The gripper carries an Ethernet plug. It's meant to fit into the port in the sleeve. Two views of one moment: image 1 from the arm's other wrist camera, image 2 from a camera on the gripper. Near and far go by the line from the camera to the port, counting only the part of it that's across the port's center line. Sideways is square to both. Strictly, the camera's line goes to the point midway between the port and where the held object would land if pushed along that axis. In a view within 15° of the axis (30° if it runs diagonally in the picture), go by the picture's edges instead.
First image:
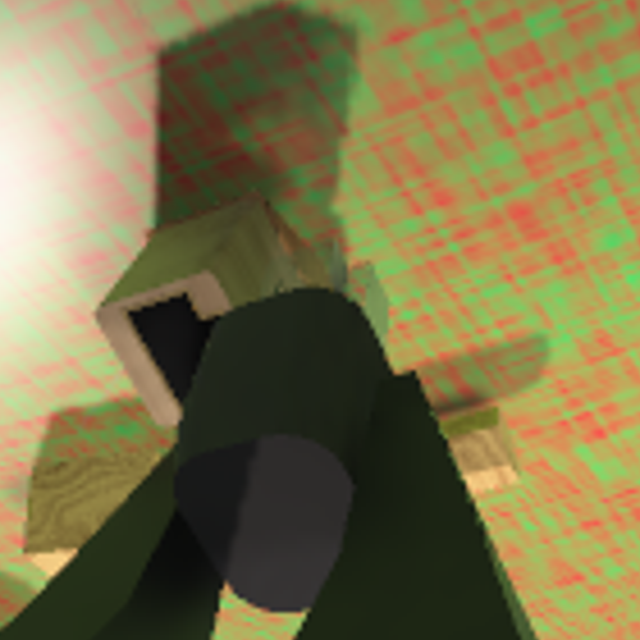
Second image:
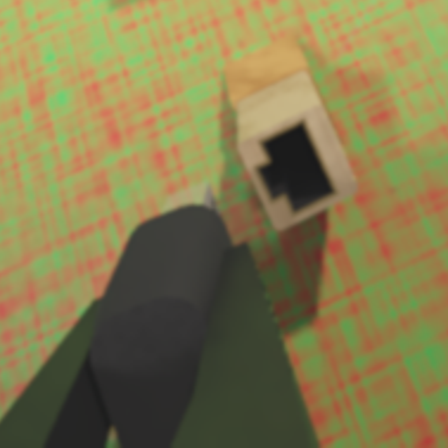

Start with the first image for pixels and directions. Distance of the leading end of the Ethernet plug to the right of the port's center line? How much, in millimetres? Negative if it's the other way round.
+10.2

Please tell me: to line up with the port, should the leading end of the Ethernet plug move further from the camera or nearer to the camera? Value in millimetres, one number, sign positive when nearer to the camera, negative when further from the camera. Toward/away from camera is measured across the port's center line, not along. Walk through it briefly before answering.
The first image: tip at (326, 297), port at (184, 352)
The second image: tip at (201, 224), port at (298, 167)
Let g be the gap along the axis, d the offset away from the first image's camera, and s the offset to the right in the first image
s ≈ 10.2 mm
In the first image it looks -11.5 mm out along the axis: 0.55 g + 0.83 d - 0.06 s = -11.5
In the second image it looks 4.1 mm out along the axis: 0.38 g - 0.72 d - 0.58 s = 4.1
Solving: g = 0.7 mm, d = -13.6 mm
=> -13.6

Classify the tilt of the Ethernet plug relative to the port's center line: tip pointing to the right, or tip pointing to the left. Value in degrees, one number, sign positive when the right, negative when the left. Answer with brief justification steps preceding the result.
Tip at (326, 297)
30 mm back along its center line: (292, 481)
If it were straight, that would be at (261, 469)
The difference has a component of 32.9 px to the right
At about 13.61 px/mm, that's 32.9 / 13.61 = 2.4 mm
Its rear end leans asin(2.4 / 30) = 5° that way, so its tip points to the left
=> -5
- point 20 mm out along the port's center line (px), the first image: (123, 457)
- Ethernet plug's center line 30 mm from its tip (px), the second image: (171, 346)
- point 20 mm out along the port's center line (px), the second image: (313, 230)
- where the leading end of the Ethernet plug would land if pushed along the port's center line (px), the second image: (202, 222)
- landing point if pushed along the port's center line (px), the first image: (328, 295)

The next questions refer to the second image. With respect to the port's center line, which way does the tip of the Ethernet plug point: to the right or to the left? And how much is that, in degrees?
right, 4 degrees
